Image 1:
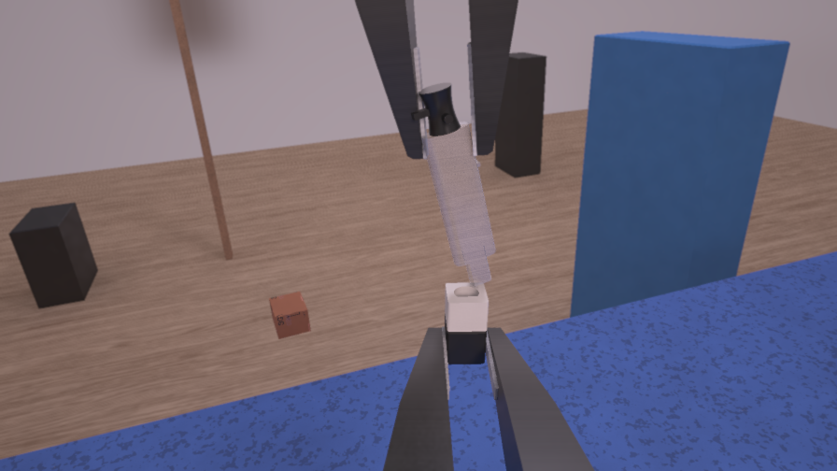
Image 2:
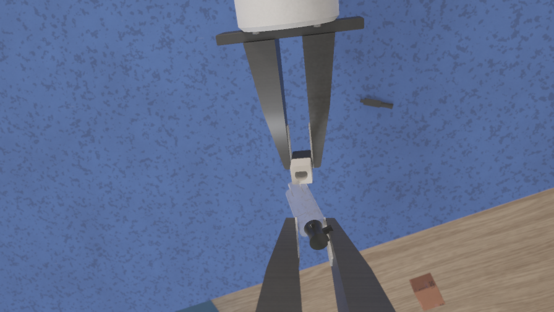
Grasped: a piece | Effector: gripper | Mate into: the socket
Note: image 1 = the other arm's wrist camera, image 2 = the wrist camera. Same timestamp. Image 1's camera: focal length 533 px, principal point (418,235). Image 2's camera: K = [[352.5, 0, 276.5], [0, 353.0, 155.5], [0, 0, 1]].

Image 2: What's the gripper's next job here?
Tilt the piece's rear end 13 degrees left and 6 degrees to the far side, pivoting on its tip. Turn it 16 degrees clockwise, as seen from its rear end. Move the piece 4 mm right and 7 mm to the near side. Then slide it straight in.
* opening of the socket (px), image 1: (466,292)
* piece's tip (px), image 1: (480,280)
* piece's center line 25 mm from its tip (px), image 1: (465,217)
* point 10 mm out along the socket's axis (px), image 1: (467,265)
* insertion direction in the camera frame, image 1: [0.00, 0.91, 0.41]
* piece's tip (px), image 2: (293,184)
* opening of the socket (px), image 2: (301,175)
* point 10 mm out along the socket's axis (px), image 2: (300,182)
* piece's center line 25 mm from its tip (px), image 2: (301,201)
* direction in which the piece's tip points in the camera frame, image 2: [-0.14, -0.34, 0.93]
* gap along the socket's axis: 1 mm
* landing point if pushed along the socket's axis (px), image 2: (294,183)
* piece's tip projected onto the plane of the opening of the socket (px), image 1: (480,284)
